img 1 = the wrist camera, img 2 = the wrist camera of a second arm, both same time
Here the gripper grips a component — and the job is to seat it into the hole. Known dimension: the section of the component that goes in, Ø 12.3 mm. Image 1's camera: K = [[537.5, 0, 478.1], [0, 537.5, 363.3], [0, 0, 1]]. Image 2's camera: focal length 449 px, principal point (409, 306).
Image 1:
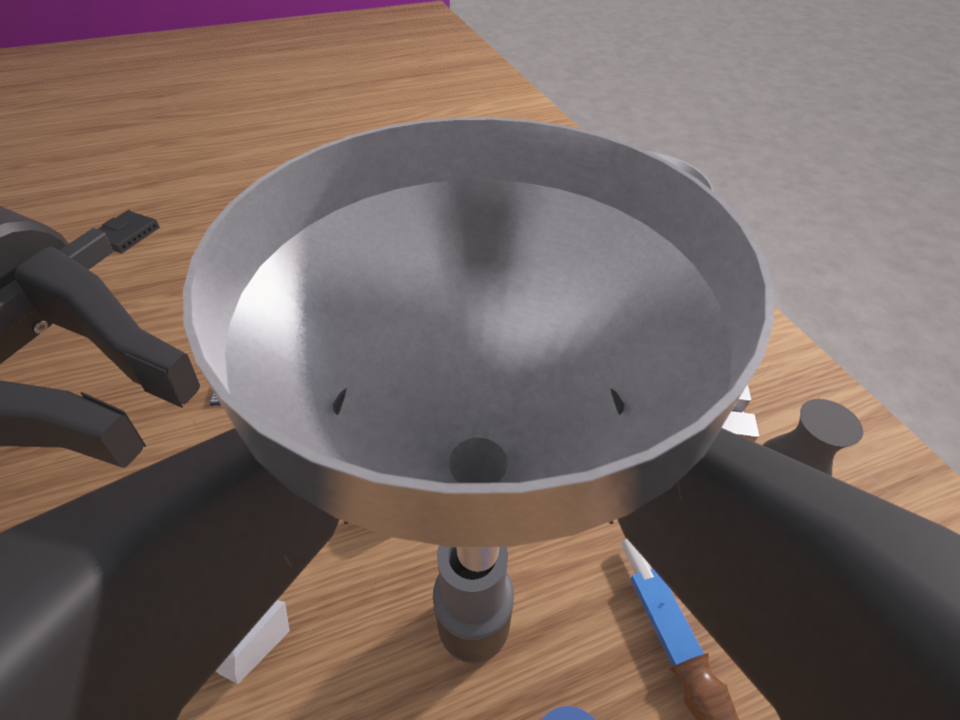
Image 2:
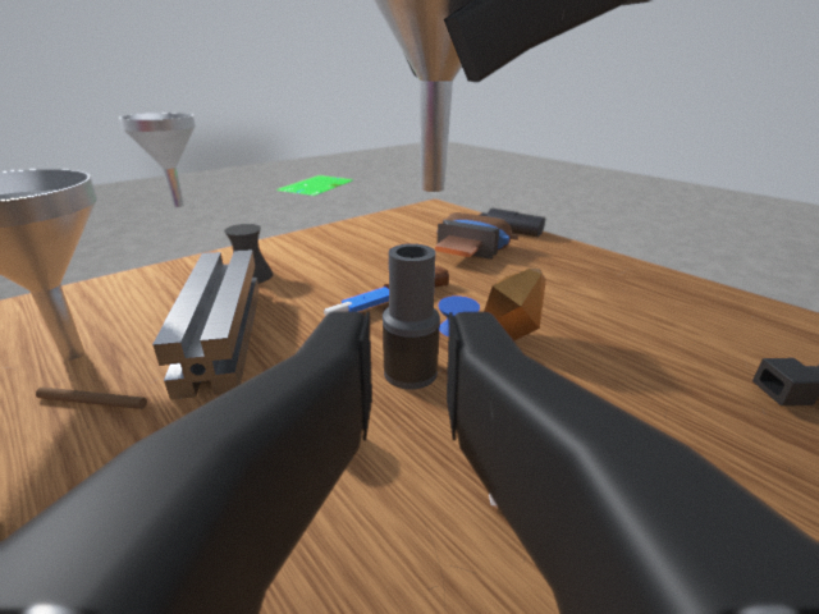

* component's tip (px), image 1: (477, 550)
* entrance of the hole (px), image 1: (472, 555)
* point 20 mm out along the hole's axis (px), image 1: (471, 524)
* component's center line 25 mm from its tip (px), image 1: (478, 500)
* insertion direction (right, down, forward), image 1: [0.00, 0.66, 0.75]
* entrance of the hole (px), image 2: (412, 251)
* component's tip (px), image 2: (432, 188)
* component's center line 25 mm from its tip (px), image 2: (434, 123)
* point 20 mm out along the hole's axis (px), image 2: (412, 205)
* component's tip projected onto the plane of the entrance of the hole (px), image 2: (430, 248)
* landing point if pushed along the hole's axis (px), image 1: (477, 588)
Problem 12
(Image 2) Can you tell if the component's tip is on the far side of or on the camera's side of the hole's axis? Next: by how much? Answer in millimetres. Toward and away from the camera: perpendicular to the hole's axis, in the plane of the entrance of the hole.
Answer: 5 mm to the far side
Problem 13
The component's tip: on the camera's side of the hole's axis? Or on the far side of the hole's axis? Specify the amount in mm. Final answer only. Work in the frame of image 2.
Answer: 5 mm to the far side
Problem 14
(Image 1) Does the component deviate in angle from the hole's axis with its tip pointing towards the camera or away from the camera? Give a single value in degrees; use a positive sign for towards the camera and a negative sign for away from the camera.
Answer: 0
